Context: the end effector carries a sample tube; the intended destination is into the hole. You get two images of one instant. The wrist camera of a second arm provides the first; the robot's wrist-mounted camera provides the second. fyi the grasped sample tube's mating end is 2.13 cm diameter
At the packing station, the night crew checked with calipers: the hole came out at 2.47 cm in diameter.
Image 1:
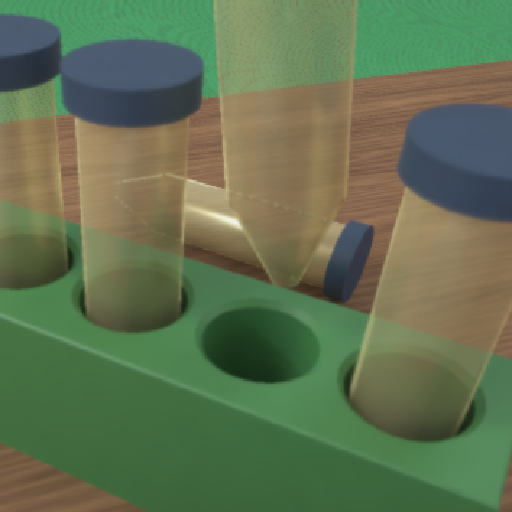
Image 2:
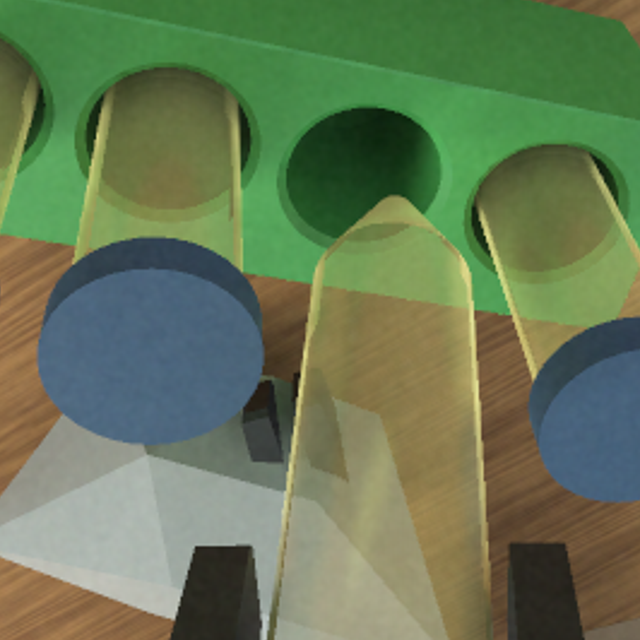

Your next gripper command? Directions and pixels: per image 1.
Tilt the sample tube's back end 8° right, pivoting on its leading end. Shift the sample tube 0.0031 m left and 0.0026 m to the near side. Then guide it straight in.
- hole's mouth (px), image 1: (261, 337)
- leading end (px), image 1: (286, 280)
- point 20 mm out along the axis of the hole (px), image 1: (273, 257)
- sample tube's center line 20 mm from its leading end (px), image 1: (285, 188)
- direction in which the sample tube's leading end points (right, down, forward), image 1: [0.13, 0.76, 0.64]
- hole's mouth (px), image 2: (365, 181)
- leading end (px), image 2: (395, 211)
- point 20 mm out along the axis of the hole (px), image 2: (379, 252)
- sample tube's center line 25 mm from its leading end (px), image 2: (391, 316)
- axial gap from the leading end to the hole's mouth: 0.0134 m
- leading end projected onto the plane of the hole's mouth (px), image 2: (384, 165)
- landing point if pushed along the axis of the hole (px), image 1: (277, 332)
